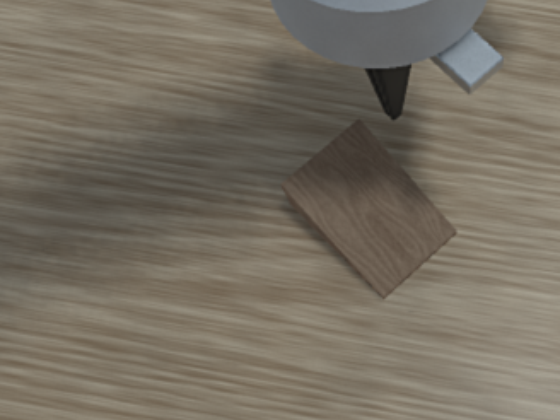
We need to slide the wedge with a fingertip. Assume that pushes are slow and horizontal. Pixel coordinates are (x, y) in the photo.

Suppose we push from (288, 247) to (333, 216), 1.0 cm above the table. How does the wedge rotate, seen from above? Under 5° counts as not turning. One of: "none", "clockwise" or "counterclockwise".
none
